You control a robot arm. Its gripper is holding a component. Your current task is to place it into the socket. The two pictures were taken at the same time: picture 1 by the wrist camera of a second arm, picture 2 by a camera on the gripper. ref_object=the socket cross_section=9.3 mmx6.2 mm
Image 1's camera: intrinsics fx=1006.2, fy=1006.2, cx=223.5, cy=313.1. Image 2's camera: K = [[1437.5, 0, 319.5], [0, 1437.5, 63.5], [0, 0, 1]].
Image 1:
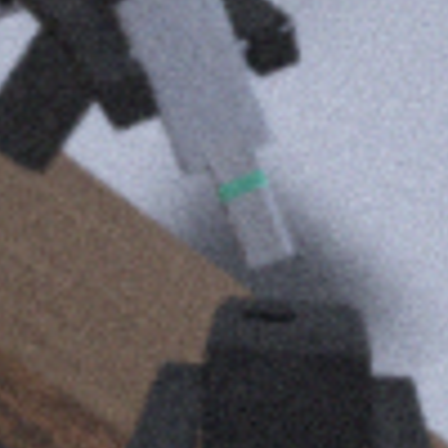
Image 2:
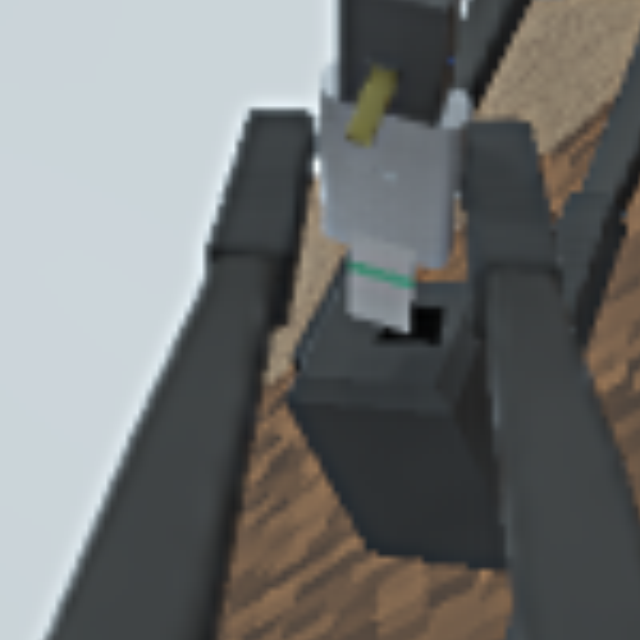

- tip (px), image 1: (271, 262)
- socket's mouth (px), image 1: (268, 315)
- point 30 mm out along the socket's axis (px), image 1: (279, 122)
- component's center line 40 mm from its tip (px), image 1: (176, 26)
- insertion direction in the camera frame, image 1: [-0.04, 0.96, 0.28]
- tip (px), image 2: (384, 306)
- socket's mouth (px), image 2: (413, 322)
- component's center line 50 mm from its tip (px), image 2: (395, 71)
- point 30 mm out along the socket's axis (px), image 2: (334, 154)
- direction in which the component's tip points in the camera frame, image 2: [0.01, 0.61, 0.79]
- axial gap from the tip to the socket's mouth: 7.6 mm
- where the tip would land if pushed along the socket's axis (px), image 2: (403, 347)
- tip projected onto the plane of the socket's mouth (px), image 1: (268, 308)

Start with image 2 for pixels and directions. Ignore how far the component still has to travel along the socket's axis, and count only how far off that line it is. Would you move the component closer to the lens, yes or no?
No

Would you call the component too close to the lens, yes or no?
Yes

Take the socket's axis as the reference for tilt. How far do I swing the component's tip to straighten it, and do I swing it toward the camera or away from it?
24°, toward the camera

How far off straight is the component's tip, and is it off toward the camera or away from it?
24°, away from the camera

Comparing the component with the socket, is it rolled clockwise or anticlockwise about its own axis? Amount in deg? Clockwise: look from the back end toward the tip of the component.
Hard to tell from this view: probably between 8 degrees clockwise and 24 degrees anticlockwise. A closer look or another angle would help.

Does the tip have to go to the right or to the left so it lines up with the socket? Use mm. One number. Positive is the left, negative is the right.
-2.5

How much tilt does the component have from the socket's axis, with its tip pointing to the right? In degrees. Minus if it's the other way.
-13

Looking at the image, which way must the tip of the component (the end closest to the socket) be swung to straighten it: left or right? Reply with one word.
right
